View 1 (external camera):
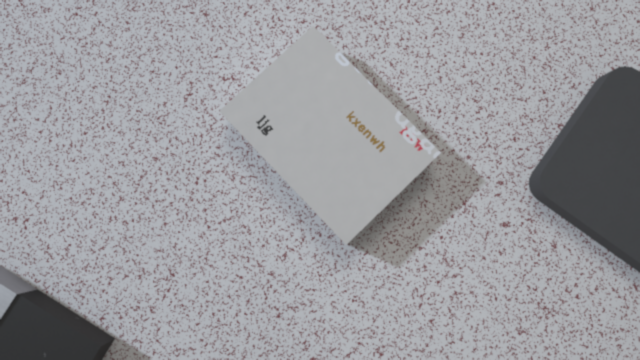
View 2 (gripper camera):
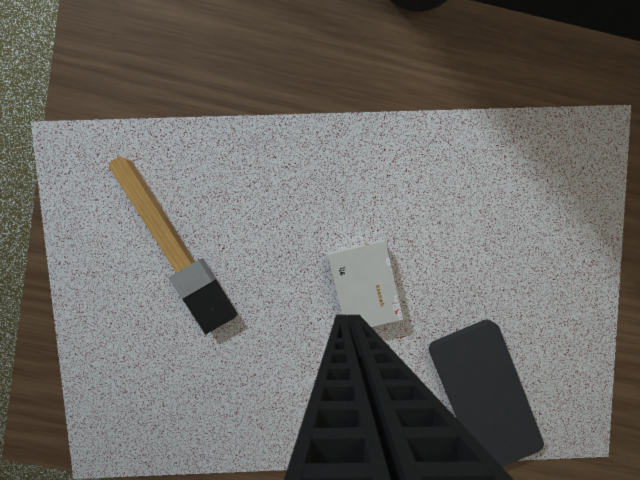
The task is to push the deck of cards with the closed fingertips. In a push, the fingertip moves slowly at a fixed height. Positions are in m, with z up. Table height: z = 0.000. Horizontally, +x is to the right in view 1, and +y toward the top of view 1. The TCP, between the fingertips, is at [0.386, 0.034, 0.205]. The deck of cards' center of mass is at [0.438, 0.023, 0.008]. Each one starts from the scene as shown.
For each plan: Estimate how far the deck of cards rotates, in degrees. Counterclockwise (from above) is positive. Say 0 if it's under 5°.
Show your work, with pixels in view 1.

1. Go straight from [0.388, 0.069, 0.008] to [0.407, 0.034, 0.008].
Center of mass: [328, 135]
Path: [228, 43] to [265, 114]
Looking along the push, its line passes 0.022 m right of the center of mass.
Pushing on the right turns it counterclockwise.
Answer: 8

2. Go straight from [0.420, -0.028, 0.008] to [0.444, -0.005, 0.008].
Center of mass: [328, 135]
Path: [291, 242] to [341, 194]
Looking along the push, its line passes 0.024 m right of the center of mass.
Pushing on the right turns it counterclockwise.
Answer: 18

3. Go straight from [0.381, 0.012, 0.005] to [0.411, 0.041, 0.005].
Center of mass: [328, 135]
Path: [211, 158] to [274, 100]
Looking along the push, its line passes 0.032 m left of the center of mass.
Pushing on the left turns it clockwise.
Answer: -26

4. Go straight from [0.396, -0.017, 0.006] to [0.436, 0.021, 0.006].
Center of mass: [328, 135]
Path: [239, 220] to [325, 140]
The line of the push goes through the center of mass.
That leaves almost no lever to turn it.
Answer: 0

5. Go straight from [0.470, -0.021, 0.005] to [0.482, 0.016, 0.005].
Center of mass: [328, 135]
Path: [397, 226] to [420, 151]
Looking along the push, its line passes 0.045 m right of the center of mass.
Pushing on the right turns it counterclockwise.
Answer: 15
